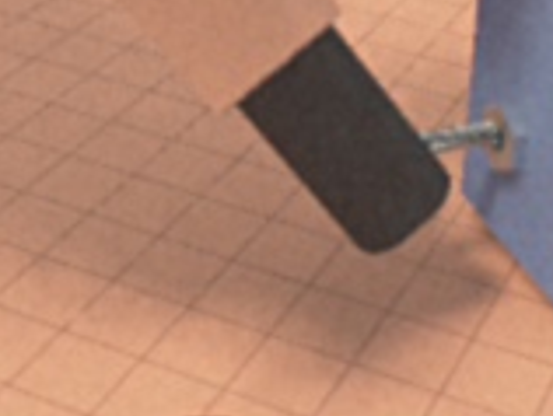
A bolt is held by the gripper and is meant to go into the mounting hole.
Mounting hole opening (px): [496, 137]
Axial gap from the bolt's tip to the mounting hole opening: 0.2 mm
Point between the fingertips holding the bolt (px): [377, 176]
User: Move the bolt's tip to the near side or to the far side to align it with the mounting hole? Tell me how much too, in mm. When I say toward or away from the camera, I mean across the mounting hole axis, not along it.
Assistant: Near side, 1.1 mm
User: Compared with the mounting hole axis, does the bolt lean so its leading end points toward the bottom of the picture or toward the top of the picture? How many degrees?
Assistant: Down, 1°
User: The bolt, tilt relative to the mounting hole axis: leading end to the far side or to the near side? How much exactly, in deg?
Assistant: Can't tell exactly from this view: somewhere between 16° to the near side and 12° to the far side. I'd look again from closer, or from another side.
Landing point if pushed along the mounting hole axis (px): [492, 131]
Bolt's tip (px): [491, 132]
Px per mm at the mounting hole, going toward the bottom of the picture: 6.3
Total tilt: 1°
